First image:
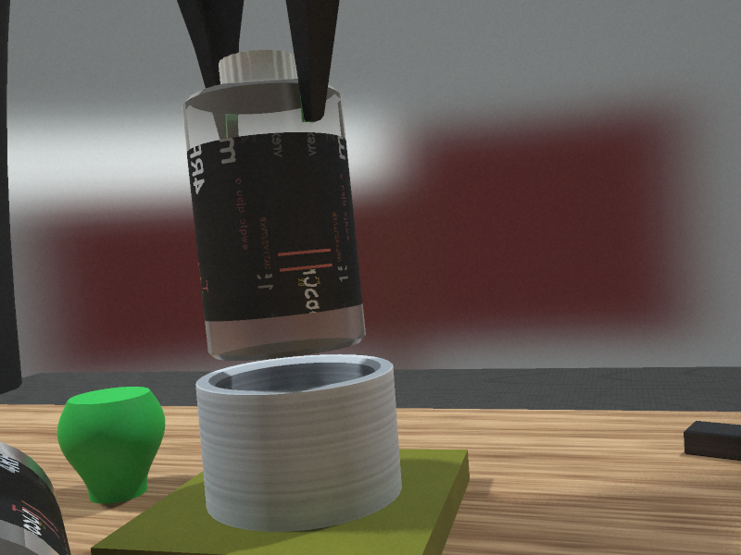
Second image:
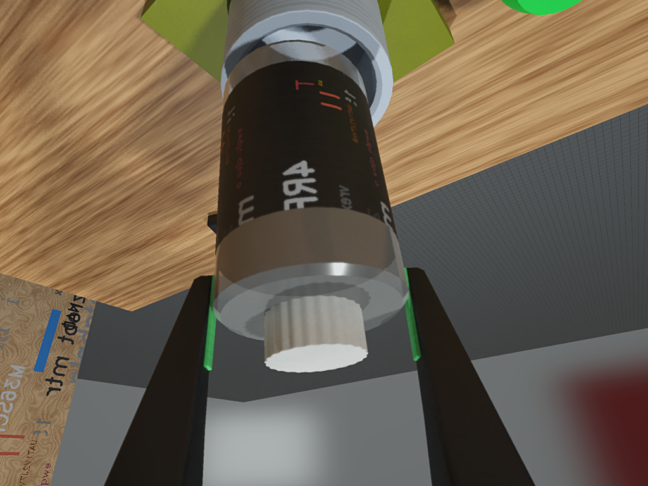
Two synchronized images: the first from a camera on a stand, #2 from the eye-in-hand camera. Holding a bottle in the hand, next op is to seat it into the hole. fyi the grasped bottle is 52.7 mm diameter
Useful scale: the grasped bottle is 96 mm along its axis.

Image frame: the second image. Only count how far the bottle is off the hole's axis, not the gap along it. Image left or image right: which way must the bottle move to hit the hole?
Image right

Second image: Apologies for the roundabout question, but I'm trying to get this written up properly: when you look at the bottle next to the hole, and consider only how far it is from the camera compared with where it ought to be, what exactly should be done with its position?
Move it farther from the camera

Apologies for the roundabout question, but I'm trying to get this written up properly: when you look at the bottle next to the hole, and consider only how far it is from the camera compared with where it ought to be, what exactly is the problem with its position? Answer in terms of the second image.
It's too close to the camera

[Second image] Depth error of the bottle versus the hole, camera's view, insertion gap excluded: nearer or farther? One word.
nearer

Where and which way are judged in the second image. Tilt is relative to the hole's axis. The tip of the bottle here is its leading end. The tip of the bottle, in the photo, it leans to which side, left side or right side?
left

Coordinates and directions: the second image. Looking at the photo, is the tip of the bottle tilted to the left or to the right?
To the left.

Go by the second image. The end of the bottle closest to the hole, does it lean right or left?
It leans left.
